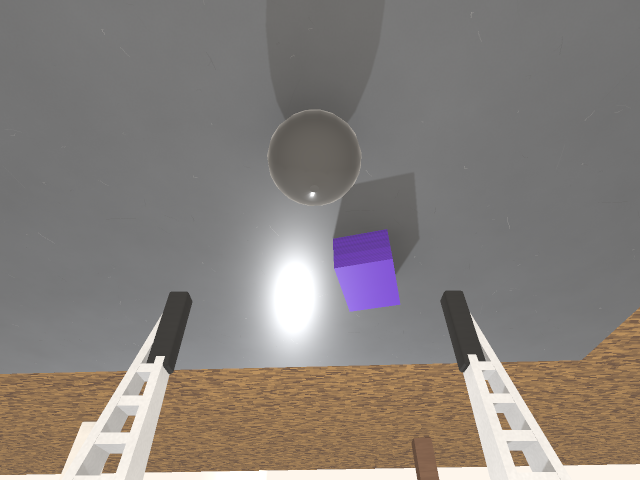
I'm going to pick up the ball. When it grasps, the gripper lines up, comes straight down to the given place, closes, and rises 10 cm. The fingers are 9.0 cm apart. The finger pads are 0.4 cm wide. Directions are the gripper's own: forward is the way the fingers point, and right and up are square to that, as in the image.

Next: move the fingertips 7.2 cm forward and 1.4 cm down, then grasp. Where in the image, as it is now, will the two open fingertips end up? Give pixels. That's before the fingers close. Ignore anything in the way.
(230, 196) and (403, 195)

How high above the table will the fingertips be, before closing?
3.2 cm

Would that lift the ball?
No.
